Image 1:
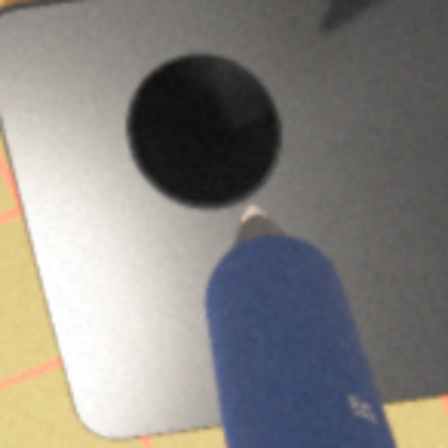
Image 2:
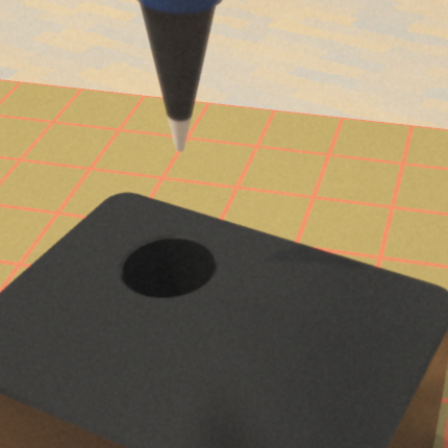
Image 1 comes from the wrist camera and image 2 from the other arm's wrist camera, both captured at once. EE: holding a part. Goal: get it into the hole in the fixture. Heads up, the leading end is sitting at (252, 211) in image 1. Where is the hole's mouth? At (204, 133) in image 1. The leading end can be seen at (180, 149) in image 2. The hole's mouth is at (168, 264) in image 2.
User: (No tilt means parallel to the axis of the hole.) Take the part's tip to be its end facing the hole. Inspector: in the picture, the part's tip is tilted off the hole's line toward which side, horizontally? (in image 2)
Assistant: Left

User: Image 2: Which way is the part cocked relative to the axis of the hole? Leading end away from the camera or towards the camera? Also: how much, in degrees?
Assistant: 5 deg away

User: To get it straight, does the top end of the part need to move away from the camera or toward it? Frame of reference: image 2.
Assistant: Away

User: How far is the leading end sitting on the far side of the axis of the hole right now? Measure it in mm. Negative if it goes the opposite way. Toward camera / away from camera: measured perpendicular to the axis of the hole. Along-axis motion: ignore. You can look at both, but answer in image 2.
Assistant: -6

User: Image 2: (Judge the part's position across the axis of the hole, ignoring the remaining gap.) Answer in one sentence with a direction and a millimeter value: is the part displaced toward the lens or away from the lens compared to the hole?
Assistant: It is displaced 6 mm toward the lens.

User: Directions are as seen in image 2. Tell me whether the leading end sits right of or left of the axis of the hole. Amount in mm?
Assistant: 6 mm right

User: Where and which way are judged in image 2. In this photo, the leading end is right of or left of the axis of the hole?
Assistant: Right
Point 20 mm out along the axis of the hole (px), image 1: (194, 175)
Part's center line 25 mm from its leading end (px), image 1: (268, 278)
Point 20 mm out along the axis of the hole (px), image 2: (157, 194)
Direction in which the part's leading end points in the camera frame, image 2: [-0.11, 0.68, 0.73]
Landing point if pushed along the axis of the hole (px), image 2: (196, 279)
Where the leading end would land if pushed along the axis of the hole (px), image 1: (262, 136)
